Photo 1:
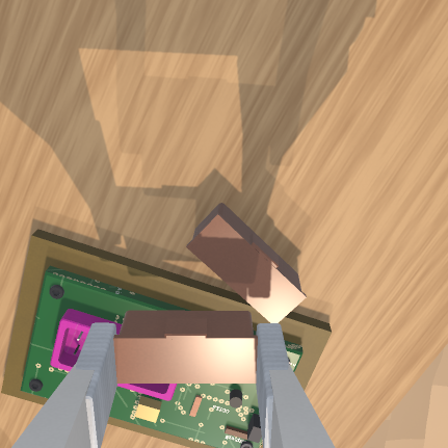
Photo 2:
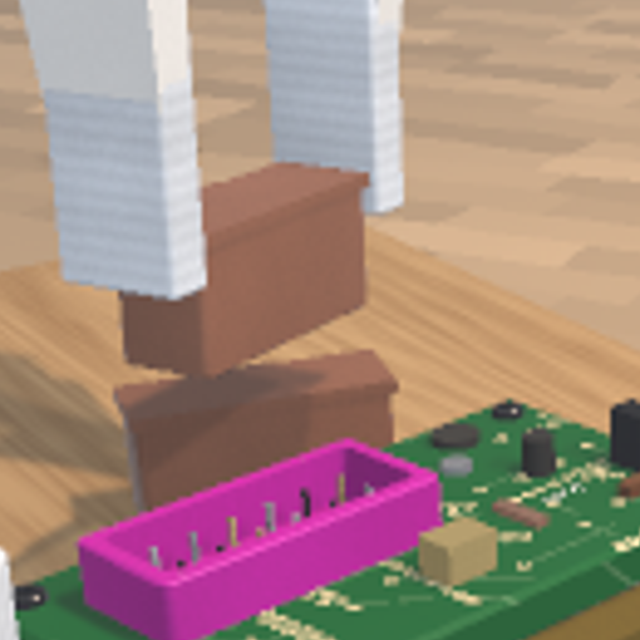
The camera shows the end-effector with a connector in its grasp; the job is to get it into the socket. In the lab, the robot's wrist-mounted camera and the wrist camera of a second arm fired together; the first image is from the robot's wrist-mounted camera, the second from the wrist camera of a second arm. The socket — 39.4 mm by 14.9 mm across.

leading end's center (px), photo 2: [251, 333]
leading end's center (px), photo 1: [188, 330]
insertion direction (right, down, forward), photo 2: [0.02, 0.89, 0.45]
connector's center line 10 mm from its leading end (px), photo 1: [187, 346]
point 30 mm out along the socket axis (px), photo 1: [98, 410]
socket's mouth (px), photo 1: [117, 361]
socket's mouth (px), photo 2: [262, 505]
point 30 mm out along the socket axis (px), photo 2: [239, 282]
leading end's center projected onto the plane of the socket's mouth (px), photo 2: [259, 413]

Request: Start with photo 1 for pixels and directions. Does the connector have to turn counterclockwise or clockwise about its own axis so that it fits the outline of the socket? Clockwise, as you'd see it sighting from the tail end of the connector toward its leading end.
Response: clockwise

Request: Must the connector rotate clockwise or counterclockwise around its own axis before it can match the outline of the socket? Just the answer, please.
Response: clockwise
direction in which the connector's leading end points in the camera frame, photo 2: [-0.01, 0.91, 0.41]

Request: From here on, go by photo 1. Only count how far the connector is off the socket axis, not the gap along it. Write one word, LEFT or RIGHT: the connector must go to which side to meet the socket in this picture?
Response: LEFT

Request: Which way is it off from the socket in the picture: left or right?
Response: Right
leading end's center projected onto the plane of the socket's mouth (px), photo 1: [192, 314]

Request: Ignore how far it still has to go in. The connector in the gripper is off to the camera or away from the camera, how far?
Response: To the camera, 26 mm.

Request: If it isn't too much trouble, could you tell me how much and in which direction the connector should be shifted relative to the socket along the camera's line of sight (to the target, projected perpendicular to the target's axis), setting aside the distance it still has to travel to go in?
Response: 26 mm away from the camera

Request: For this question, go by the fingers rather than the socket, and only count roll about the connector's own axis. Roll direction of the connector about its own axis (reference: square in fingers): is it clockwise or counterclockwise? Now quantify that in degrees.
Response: 0°
